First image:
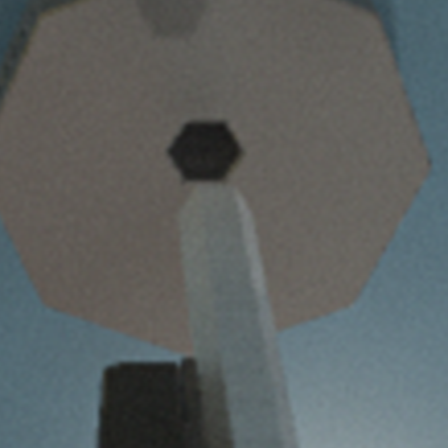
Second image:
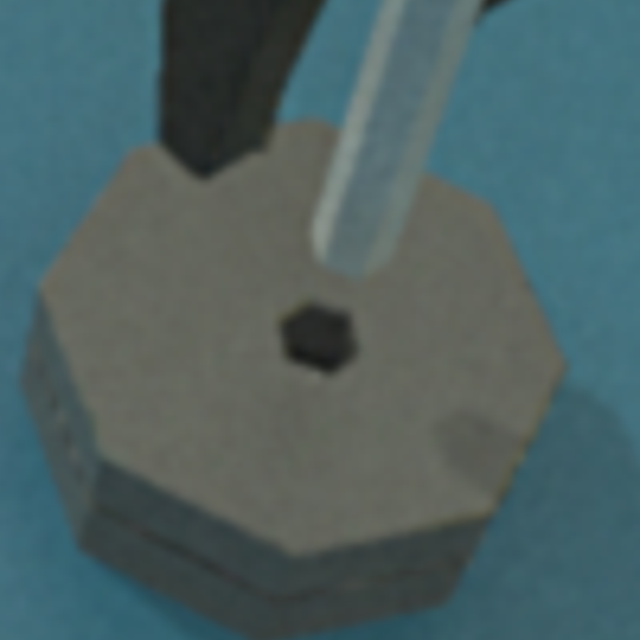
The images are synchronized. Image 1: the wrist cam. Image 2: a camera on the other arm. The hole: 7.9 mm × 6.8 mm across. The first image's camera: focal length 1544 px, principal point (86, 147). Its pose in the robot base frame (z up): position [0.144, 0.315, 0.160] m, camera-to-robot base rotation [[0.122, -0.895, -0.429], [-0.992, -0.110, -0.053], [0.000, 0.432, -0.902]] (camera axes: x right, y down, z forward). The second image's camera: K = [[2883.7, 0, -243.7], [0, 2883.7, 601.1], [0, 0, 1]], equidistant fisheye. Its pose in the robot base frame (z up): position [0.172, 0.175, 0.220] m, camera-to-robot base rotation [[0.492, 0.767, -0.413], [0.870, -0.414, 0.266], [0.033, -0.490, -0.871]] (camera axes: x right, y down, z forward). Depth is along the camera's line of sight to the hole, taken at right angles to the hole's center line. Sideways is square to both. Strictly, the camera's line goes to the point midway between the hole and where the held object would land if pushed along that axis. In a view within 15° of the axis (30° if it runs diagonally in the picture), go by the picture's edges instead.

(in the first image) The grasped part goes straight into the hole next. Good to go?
Yes. It's lined up and straight, so slide it straight in.
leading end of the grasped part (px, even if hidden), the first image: (214, 211)
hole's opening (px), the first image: (204, 152)
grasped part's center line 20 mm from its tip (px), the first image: (231, 323)
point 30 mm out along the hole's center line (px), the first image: (228, 303)
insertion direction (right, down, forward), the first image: [0.00, -0.43, 0.90]
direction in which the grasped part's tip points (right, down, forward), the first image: [0.00, -0.43, 0.90]
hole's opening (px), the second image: (320, 336)
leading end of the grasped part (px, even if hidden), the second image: (349, 249)
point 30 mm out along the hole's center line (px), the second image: (393, 122)
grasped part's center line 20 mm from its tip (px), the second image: (399, 99)
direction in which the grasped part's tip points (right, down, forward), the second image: [-0.03, 0.49, 0.87]
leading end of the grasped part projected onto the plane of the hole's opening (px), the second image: (320, 336)
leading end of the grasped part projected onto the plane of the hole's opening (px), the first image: (205, 153)

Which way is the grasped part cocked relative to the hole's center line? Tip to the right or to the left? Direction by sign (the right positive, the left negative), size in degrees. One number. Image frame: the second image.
0.1
